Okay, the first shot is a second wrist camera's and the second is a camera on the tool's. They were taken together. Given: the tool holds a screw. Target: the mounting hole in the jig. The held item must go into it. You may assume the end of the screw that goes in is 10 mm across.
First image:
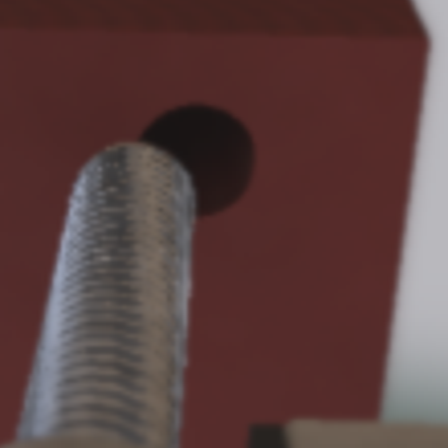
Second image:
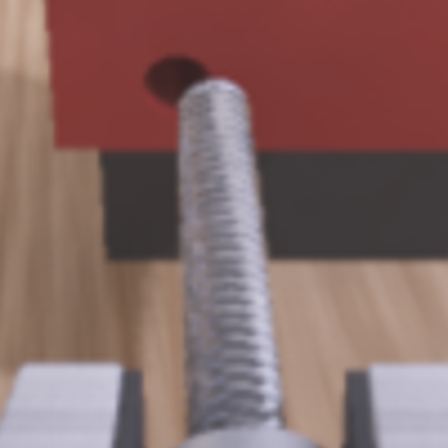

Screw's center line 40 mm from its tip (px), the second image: (231, 362)
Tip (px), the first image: (133, 196)
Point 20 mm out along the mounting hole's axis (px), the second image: (168, 180)
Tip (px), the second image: (213, 108)
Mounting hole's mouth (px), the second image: (178, 86)
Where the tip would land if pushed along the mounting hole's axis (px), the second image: (214, 83)
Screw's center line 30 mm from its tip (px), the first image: (108, 373)
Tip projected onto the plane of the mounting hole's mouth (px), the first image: (132, 166)
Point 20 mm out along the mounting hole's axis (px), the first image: (207, 274)
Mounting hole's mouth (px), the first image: (194, 162)
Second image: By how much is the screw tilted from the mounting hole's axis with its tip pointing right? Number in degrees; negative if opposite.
-4.5
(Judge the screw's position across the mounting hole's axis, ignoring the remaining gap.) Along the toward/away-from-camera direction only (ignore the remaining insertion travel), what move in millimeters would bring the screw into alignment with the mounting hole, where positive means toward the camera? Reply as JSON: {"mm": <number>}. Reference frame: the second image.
{"mm": -0.9}
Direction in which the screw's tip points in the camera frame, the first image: [0.06, -0.50, 0.87]
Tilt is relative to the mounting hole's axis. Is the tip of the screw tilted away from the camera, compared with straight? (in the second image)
No
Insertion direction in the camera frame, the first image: [-0.01, -0.54, 0.84]
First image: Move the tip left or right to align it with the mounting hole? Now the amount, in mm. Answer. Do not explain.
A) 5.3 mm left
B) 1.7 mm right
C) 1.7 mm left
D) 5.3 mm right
D
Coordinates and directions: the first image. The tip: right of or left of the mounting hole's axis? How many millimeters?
Left, 5.3 mm
